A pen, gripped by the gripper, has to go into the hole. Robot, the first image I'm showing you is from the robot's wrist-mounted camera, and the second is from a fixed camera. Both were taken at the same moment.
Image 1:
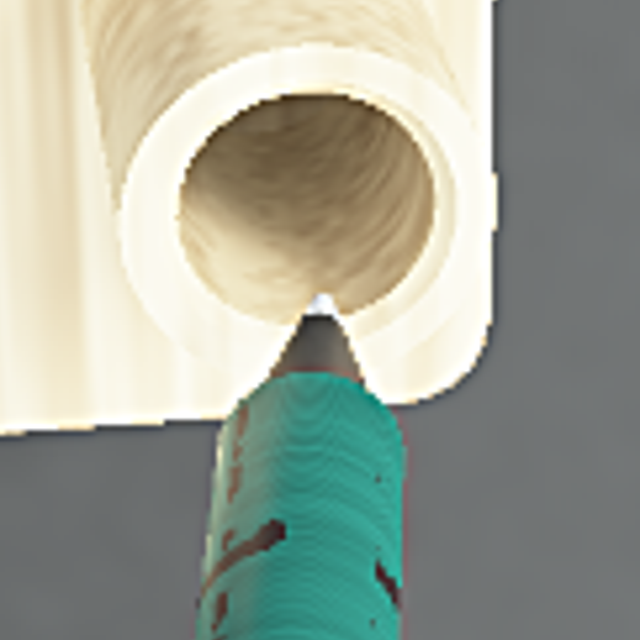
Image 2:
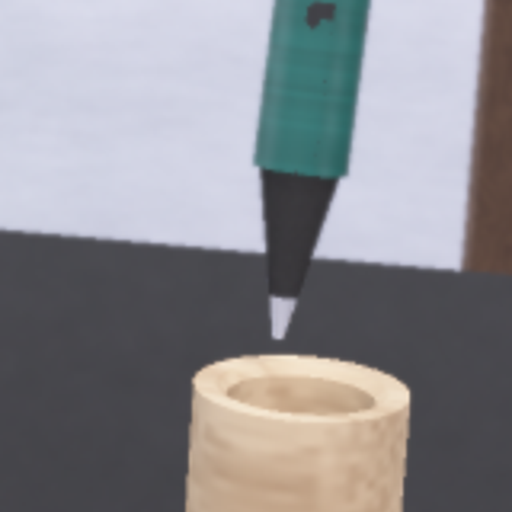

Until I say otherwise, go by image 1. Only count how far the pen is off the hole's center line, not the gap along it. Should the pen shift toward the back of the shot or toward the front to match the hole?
Toward the front
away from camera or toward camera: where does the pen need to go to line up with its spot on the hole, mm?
toward camera, 2.9 mm
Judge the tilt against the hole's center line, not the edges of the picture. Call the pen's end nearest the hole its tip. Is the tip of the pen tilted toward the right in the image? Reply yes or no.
yes
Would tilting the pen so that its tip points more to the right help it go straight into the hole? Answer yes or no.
no
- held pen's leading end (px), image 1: [322, 300]
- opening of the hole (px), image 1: [309, 218]
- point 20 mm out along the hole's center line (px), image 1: [357, 384]
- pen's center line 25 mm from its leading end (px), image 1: [305, 533]
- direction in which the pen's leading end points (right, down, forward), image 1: [0.00, -0.42, 0.91]
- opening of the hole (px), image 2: [301, 387]
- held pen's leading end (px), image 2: [277, 338]
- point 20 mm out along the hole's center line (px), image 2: [315, 194]
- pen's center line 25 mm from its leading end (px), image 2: [310, 91]
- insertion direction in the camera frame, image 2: [-0.06, 0.97, 0.25]
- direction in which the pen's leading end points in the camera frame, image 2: [-0.13, 0.99, 0.10]
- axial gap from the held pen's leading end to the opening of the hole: 4.6 mm
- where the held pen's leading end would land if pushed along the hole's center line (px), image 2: [274, 382]
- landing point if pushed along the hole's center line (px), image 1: [312, 263]
